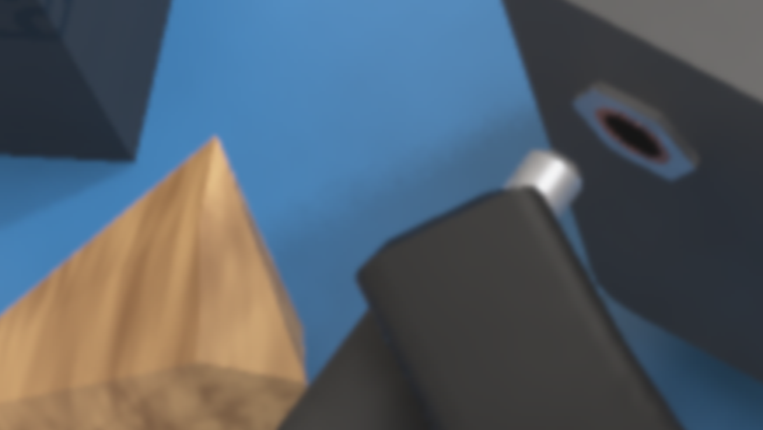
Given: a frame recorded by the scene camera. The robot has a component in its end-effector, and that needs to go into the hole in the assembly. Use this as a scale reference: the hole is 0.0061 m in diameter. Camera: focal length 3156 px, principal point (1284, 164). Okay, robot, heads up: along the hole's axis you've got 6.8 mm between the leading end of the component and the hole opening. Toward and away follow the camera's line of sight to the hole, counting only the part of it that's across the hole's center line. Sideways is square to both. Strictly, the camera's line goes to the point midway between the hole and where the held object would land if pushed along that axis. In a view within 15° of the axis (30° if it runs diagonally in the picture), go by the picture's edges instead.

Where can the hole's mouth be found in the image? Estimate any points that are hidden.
(632, 135)
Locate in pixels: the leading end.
(560, 163)
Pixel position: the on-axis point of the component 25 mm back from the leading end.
(392, 389)
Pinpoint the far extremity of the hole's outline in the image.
(626, 144)
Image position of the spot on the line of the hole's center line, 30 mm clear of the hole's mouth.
(436, 402)
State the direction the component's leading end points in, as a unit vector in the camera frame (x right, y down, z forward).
[0.48, -0.77, 0.42]
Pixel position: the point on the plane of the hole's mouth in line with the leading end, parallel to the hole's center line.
(604, 104)
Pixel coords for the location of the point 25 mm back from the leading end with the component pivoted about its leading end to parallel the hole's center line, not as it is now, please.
(392, 389)
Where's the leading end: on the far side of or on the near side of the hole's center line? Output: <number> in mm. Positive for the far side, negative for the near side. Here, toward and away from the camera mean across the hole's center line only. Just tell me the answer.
-2
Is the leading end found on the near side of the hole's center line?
Yes
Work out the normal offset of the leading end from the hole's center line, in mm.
4 mm
